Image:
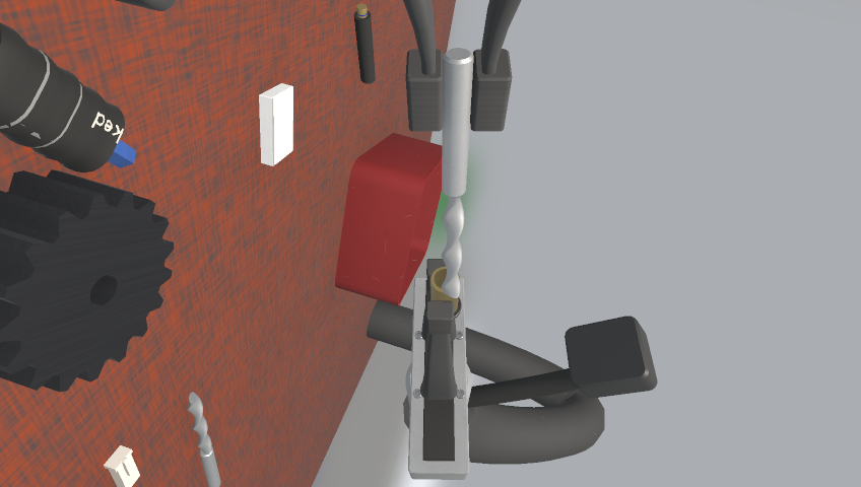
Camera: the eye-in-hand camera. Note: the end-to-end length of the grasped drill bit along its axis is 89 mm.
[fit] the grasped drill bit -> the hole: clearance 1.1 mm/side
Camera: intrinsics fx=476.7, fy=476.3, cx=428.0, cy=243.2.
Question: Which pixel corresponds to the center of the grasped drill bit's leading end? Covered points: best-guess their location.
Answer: [450, 292]
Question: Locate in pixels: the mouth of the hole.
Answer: [445, 278]
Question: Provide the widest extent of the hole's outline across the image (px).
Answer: 23 px
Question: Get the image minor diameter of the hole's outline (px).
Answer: 20 px
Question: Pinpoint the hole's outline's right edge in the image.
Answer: [456, 279]
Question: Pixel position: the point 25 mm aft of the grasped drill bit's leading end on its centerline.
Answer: [451, 246]
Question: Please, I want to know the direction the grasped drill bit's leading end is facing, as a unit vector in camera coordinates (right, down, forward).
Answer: [0.02, 0.67, 0.75]
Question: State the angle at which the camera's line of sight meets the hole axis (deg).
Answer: 28 deg
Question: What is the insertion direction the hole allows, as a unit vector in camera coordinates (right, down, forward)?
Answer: [0.01, 0.53, 0.85]
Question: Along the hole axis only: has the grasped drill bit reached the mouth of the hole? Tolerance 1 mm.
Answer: no
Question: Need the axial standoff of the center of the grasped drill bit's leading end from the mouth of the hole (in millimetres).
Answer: 9.7 mm
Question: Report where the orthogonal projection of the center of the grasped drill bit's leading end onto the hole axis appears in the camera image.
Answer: [445, 266]
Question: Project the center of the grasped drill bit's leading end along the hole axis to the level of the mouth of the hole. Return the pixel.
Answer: [449, 304]
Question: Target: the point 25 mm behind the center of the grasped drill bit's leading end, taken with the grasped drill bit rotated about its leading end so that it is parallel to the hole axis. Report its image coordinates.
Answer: [452, 257]
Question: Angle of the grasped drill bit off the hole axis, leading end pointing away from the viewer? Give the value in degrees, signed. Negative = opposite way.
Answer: -10
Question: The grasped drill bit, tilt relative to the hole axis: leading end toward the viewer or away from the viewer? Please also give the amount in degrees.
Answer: toward, 10 deg
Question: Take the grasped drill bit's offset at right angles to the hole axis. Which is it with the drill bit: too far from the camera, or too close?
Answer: Too close to the camera, 10.6 mm.
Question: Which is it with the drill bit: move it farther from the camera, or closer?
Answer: Move it farther from the camera, 10.6 mm.
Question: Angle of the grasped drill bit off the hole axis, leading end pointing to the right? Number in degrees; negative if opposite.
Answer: 1
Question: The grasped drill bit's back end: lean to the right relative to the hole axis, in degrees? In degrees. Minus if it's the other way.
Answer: -1
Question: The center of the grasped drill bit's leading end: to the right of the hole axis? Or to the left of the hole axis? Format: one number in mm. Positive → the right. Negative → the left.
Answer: 2.1
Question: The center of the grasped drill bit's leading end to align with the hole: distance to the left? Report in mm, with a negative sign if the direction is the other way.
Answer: 2.1
